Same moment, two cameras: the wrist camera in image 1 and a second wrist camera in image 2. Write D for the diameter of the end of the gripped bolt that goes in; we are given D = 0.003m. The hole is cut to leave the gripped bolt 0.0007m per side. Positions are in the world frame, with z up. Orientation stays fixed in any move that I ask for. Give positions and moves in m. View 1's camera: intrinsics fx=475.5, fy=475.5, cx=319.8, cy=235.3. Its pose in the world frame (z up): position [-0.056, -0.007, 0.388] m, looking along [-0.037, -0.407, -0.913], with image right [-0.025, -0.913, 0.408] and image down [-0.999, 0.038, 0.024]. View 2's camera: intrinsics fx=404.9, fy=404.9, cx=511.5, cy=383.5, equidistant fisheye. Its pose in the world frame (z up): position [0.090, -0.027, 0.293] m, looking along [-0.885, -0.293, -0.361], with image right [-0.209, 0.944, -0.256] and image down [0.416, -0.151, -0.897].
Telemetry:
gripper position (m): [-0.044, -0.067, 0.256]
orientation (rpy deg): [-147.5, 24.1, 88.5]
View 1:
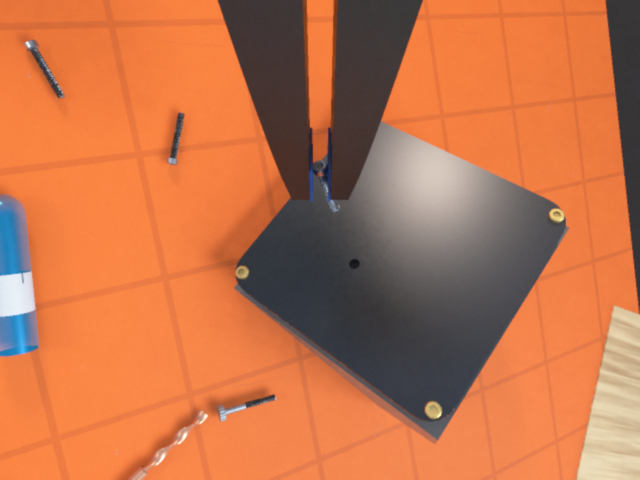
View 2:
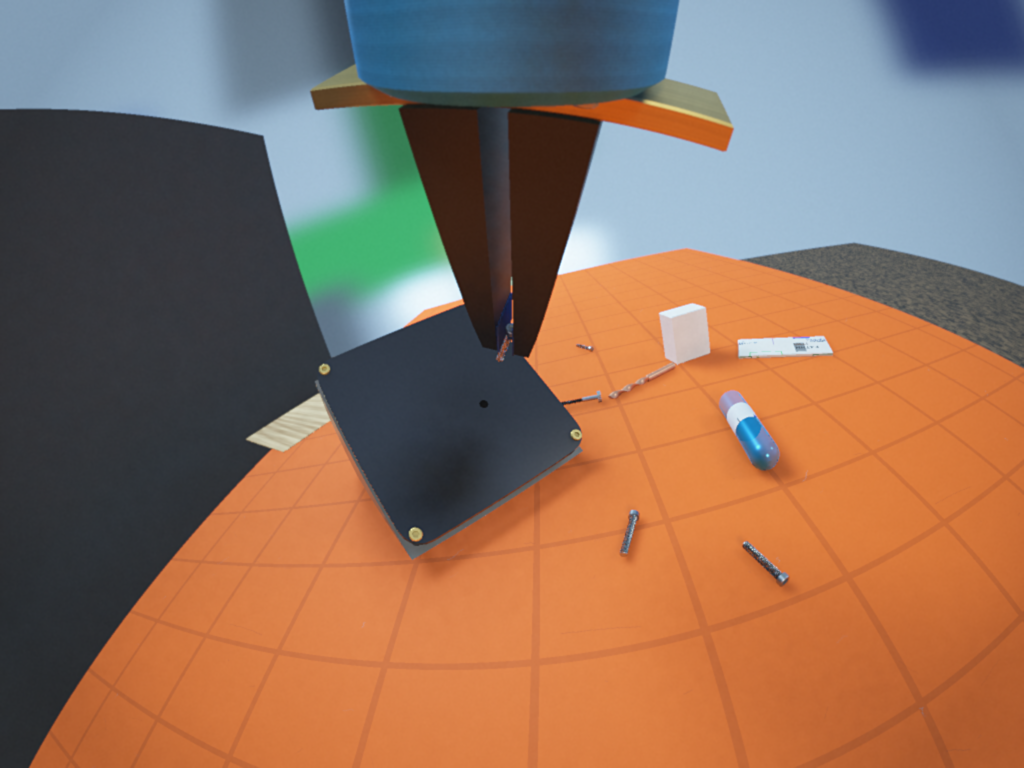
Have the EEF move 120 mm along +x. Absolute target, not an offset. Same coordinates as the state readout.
[0.076, -0.067, 0.256]
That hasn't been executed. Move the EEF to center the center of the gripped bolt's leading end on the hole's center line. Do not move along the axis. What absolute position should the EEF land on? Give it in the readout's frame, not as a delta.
[-0.046, -0.067, 0.258]
